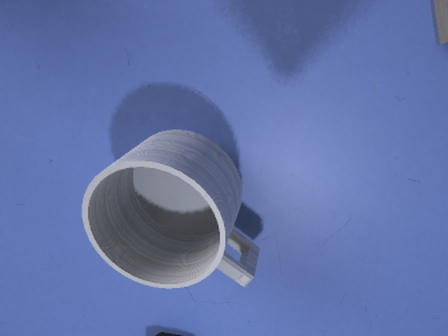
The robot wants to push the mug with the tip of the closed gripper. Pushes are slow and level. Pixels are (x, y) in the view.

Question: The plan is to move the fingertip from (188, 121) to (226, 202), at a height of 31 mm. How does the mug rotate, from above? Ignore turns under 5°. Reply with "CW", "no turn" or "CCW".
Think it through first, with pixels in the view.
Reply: In the view, it goes mostly down.
The center of mass is at (182, 207).
The push's line passes right of the center of mass.
Pushing down, right of the center of mass, turns it clockwise.
Answer: CW
